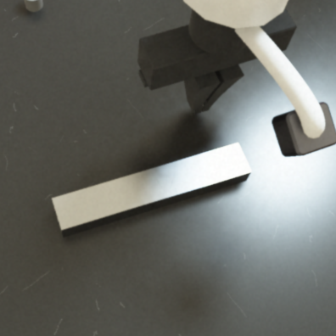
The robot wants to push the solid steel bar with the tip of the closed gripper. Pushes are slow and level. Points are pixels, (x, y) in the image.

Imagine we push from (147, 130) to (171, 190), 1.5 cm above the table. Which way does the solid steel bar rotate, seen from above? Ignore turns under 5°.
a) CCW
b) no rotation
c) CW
c
